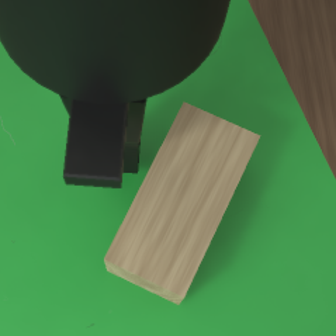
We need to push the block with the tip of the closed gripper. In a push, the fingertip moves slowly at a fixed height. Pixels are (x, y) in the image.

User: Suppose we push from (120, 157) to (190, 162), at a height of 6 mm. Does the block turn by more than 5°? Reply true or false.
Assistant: true
